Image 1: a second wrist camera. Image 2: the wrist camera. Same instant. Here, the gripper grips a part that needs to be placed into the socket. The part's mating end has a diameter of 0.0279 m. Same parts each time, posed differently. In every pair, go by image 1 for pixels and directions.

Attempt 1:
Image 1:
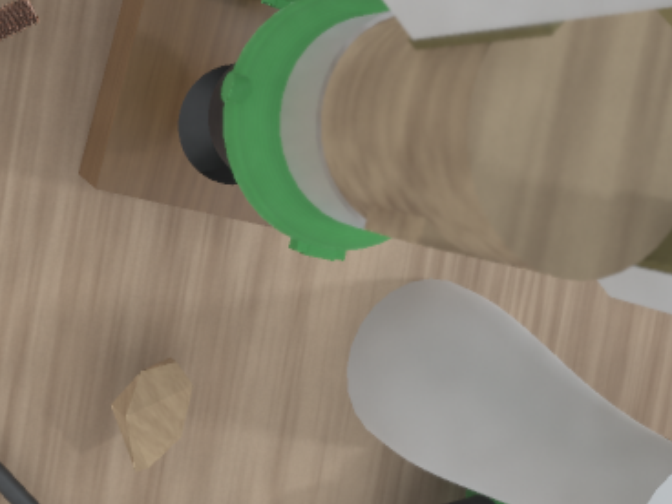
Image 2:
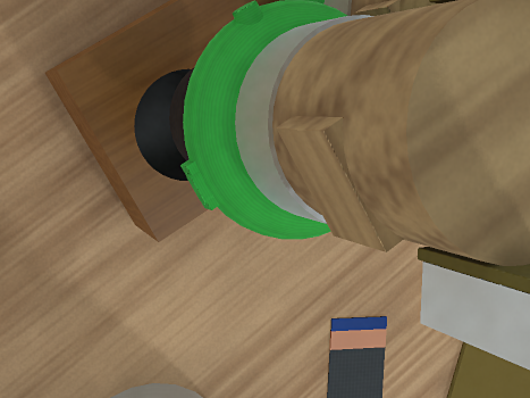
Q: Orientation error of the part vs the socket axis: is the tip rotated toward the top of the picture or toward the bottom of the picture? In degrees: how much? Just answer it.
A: 3° down
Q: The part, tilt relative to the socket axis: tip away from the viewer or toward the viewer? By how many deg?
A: 1° toward
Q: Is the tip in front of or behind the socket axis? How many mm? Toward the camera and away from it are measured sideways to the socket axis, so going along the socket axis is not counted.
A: 1 mm in front
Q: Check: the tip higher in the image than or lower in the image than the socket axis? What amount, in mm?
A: 3 mm higher
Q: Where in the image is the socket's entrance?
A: (236, 124)
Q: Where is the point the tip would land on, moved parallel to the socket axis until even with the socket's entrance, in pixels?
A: (234, 111)

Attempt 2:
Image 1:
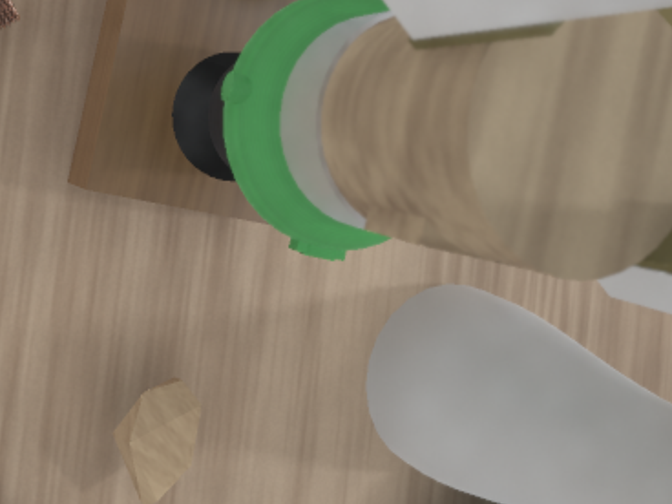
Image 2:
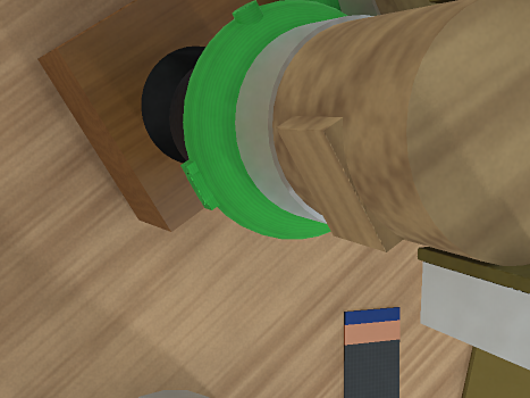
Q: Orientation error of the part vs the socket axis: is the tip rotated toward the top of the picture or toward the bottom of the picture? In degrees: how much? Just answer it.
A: 2° up
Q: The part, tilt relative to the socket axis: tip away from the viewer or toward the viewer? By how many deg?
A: 1° toward
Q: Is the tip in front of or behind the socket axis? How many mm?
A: 4 mm behind
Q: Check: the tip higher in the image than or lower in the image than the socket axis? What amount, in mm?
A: 0 mm
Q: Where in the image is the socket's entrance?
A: (234, 116)
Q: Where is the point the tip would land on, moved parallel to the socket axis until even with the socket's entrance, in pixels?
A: (250, 117)

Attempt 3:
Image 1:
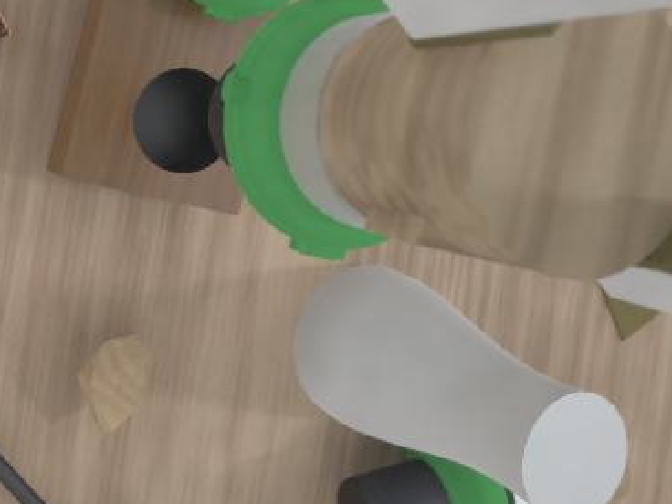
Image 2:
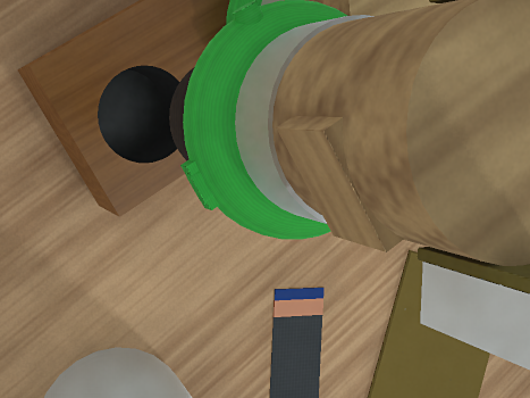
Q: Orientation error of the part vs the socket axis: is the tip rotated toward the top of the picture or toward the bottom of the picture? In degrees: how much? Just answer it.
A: 0°
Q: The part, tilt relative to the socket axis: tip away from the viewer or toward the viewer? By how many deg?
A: 0°
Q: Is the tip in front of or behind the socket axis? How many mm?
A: 2 mm behind
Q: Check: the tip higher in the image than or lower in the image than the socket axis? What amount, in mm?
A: 2 mm higher
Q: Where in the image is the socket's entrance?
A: (184, 120)
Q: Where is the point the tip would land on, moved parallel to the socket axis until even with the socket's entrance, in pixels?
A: (191, 113)
